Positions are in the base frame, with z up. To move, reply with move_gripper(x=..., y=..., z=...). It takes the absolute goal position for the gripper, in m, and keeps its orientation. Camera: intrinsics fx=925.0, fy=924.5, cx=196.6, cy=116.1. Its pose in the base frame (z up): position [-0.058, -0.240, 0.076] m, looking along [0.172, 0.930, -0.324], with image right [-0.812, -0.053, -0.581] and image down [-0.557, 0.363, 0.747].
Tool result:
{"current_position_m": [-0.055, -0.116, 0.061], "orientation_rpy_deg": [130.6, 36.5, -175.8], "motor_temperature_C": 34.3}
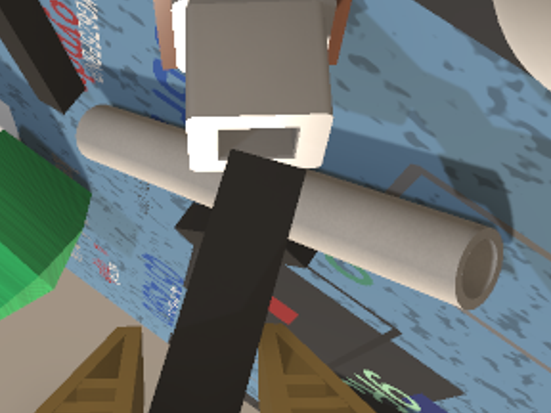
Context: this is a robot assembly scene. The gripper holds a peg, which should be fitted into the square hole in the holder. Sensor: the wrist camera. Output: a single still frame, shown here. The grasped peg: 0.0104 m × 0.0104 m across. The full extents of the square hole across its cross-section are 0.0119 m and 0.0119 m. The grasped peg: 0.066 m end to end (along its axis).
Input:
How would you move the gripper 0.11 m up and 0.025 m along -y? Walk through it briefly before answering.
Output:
Now at [-0.055, -0.116, 0.061]
Move by [0.000, -0.025, 0.110]
x: -0.055 + 0.000 = -0.055
y: -0.116 - 0.025 = -0.141
z: 0.061 + 0.110 = 0.171
So: move_gripper(x=-0.055, y=-0.141, z=0.171)

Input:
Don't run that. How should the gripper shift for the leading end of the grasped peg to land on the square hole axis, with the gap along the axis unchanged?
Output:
move_gripper(x=-0.056, y=-0.101, z=0.061)
